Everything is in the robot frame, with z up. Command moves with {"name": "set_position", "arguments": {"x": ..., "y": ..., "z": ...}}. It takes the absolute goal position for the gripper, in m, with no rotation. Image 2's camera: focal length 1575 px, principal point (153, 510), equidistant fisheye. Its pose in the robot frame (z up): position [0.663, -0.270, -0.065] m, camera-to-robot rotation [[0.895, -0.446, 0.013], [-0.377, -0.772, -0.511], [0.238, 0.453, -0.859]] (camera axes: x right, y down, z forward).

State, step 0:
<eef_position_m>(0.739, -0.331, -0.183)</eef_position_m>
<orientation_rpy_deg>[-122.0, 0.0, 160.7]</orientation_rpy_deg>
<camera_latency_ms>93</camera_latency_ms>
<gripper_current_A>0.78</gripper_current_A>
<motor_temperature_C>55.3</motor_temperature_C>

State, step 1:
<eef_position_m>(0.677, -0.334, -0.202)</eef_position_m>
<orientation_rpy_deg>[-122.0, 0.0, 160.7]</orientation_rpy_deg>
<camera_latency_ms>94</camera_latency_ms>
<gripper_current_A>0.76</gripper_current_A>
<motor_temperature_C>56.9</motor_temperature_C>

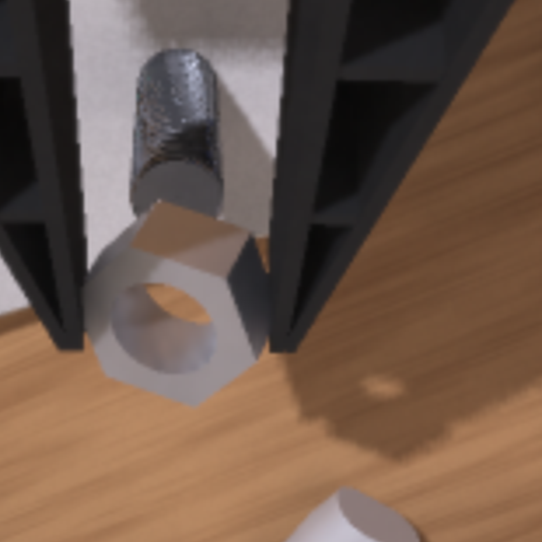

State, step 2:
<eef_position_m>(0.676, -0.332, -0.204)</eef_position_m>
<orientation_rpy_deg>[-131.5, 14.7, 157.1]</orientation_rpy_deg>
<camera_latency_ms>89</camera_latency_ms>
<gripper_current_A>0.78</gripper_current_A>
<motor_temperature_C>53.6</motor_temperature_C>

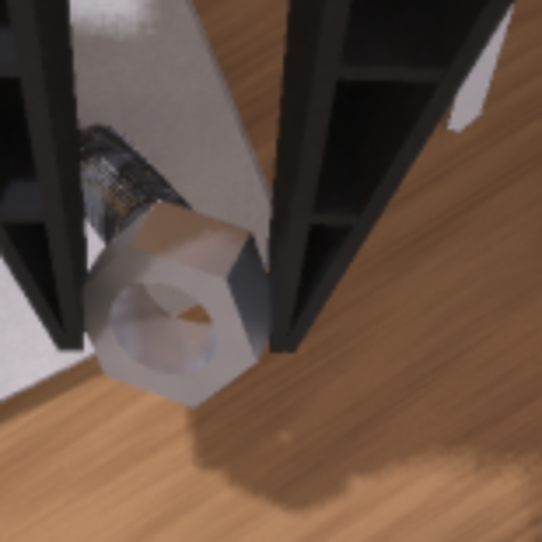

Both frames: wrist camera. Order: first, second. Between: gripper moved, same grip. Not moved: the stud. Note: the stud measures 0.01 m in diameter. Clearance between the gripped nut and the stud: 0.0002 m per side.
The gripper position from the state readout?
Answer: (0.676, -0.332, -0.204)
